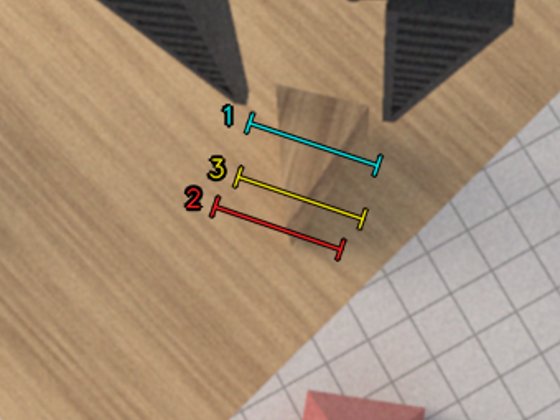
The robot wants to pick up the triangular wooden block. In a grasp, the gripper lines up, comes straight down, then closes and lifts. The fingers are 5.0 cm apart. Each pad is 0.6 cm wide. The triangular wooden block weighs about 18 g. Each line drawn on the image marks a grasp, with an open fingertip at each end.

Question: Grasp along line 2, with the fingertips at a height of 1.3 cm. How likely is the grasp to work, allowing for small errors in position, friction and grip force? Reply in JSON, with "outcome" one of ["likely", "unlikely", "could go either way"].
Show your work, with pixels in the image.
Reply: Open fingertips: (214, 206) and (340, 249)
Way in: clear.
The fingers overlap it by 2.0 cm from their tips.
Width at the pads: 0.4 cm
Once gripped, the pads press on it about 20° from head-on.
Weight: about 18 g
Center of mass: (312, 151), 3.1 cm horizontally from the middle of where it's gripped
The pads can hold that.
Answer: {"outcome": "likely"}
